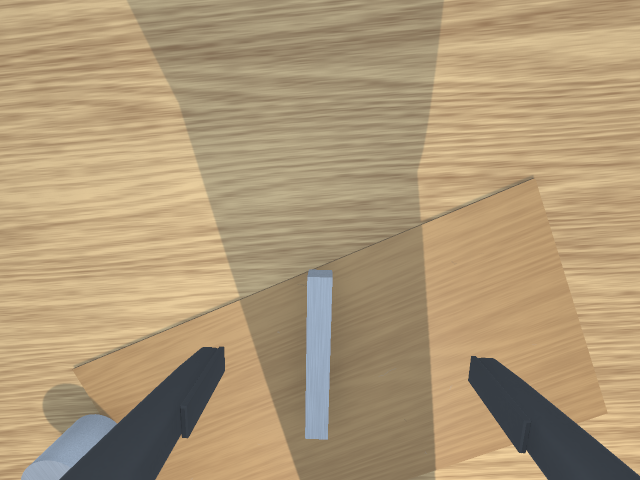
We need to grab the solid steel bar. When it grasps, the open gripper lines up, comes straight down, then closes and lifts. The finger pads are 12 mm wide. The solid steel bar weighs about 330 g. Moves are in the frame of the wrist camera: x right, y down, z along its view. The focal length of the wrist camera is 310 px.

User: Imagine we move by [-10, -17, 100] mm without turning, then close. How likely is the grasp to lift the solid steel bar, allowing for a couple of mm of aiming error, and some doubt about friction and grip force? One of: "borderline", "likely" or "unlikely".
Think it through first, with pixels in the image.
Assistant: Open fingertips: [252, 284] and [390, 289]
Their height above the table: 4 mm
Way in: clear.
The fingers overlap it by 14 mm from their tips.
Width at the pads: 17 mm
Once gripped, the pads press on it head-on.
Weight: about 330 g
Center of mass: [318, 355], 53 mm horizontally from the middle of where it's gripped
The pads can hold that.
Answer: likely
